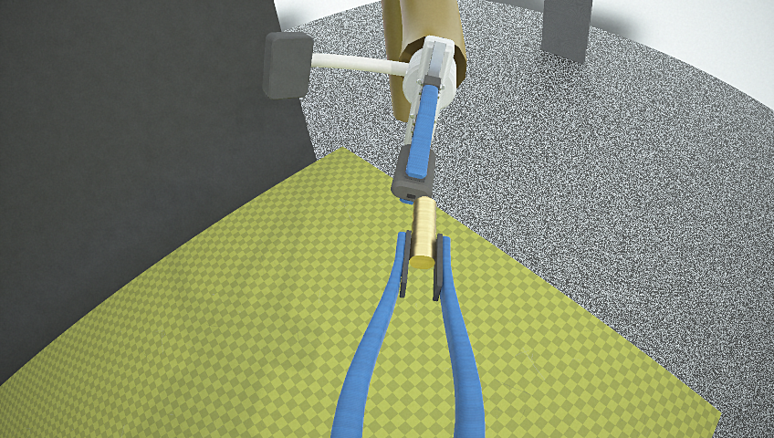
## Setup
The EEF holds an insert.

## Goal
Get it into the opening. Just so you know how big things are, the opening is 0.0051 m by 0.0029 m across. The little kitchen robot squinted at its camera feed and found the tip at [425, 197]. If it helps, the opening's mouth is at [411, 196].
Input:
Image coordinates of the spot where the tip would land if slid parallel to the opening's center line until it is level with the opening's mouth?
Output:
[426, 185]
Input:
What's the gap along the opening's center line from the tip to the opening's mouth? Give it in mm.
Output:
10 mm
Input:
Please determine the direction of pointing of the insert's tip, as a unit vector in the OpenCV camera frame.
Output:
[0.12, -0.68, 0.73]
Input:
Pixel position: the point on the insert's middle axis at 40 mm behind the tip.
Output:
[422, 252]
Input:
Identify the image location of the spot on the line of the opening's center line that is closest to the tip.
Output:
[409, 208]
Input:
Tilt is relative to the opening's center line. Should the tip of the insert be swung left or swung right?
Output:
It should be swung right.
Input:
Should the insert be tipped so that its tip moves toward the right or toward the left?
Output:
Its tip should move toward the right.
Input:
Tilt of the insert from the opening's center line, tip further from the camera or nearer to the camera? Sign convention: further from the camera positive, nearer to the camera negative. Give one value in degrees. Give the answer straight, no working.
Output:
2.0
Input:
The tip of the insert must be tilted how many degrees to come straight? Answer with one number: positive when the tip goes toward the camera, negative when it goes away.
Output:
+2.0°
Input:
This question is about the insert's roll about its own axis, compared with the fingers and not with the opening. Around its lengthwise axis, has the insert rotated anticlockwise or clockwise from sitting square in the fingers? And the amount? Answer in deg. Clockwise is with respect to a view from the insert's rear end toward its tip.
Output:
Unclear from this view: somewhere between 30.0° clockwise and 7.0° anticlockwise. A closer look or another angle would help.
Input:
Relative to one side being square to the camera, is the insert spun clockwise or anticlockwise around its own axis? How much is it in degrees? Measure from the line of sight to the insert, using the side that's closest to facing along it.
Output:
Unclear from this view: probably between 12.0° clockwise and 25.0° anticlockwise. A closer look or another angle would help.
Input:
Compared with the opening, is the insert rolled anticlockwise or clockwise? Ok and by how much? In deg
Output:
Hard to tell from this view: somewhere between 23.0° clockwise and 14.0° anticlockwise. I'd look again from closer, or from another side.
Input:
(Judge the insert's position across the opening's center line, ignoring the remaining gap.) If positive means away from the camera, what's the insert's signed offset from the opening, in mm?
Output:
-10 mm
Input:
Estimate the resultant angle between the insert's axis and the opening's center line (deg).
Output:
3.7°
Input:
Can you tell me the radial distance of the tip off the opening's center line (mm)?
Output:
12 mm
